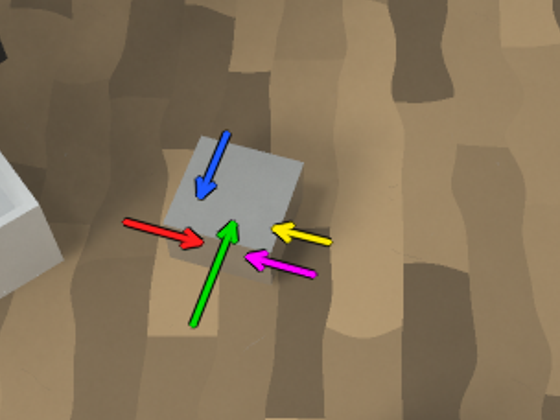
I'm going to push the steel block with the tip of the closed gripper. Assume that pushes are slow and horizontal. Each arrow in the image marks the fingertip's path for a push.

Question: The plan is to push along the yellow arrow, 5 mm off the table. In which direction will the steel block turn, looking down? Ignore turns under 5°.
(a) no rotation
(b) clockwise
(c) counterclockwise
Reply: a
